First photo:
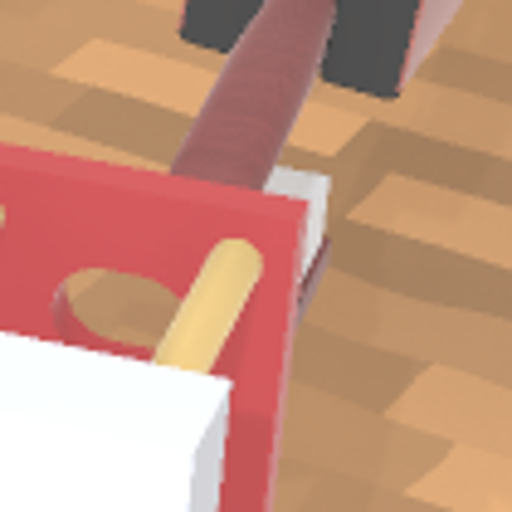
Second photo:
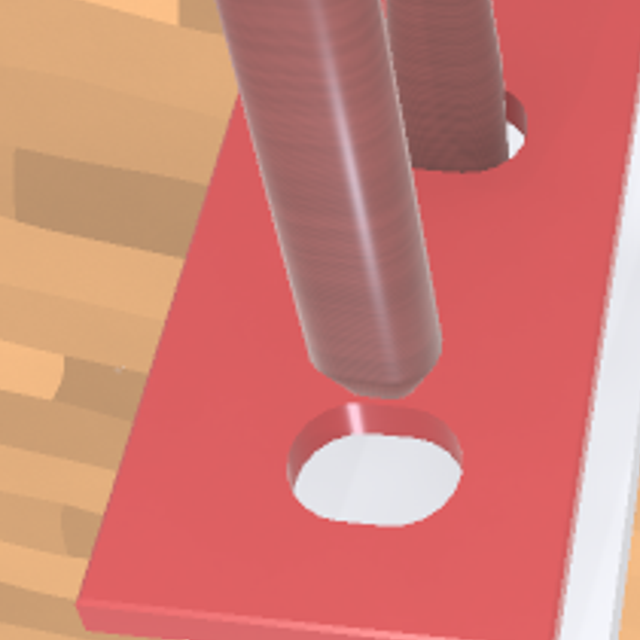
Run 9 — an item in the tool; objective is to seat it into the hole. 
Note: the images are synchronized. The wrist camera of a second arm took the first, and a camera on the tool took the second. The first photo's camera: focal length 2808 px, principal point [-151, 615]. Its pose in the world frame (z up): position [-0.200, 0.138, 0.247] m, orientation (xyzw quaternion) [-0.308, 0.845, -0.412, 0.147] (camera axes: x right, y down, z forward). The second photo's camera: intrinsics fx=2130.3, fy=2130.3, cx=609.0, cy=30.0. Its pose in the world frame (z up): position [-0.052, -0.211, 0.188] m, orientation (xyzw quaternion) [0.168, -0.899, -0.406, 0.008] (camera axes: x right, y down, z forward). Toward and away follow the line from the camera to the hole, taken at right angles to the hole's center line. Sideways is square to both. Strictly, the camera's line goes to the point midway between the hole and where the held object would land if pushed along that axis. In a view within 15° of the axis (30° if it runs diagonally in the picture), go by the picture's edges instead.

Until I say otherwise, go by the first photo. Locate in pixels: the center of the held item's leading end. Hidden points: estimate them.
[180, 251]

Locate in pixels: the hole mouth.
[134, 297]

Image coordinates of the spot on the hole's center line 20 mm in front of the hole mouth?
[189, 202]

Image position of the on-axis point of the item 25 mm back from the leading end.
[236, 139]

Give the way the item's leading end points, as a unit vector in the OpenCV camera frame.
[-0.33, 0.58, -0.74]

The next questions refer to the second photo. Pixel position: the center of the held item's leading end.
[381, 374]

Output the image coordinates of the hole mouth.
[374, 463]

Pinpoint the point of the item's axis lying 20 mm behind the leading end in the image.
[345, 211]

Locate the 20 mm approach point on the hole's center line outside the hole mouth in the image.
[348, 317]

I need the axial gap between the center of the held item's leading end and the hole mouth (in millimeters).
12

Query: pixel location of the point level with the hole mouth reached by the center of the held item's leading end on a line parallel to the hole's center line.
[394, 455]

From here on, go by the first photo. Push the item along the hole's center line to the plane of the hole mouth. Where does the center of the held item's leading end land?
[148, 308]

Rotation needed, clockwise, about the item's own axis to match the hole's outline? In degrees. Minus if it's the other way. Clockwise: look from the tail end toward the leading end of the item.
-3

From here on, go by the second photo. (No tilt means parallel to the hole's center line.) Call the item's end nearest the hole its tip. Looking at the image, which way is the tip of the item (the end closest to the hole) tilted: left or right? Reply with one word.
right

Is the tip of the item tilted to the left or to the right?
The tip is tilted to the right.
